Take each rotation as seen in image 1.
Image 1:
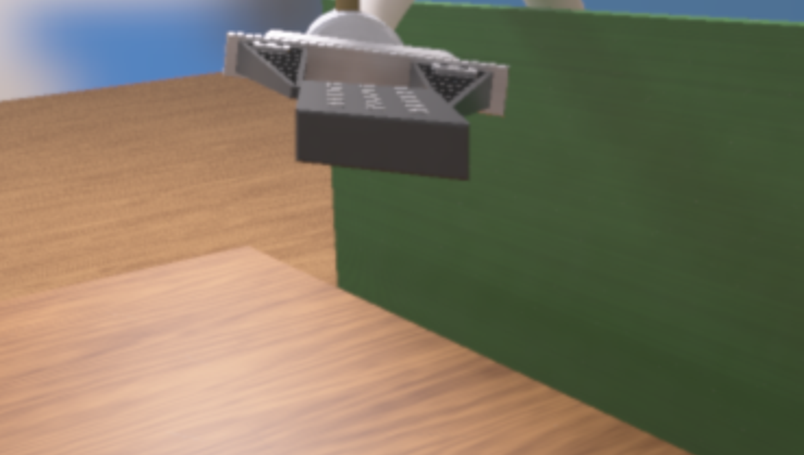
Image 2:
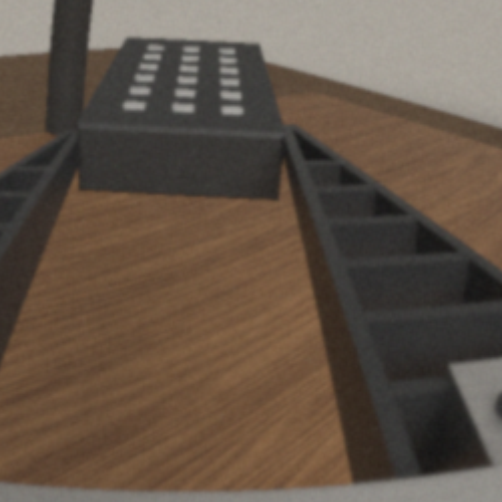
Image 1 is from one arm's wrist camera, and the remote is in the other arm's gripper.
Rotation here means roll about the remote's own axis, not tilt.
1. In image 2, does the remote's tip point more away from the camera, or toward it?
Away

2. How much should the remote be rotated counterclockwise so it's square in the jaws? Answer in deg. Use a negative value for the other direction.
-4

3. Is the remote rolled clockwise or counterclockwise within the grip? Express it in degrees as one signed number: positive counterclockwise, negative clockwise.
+4
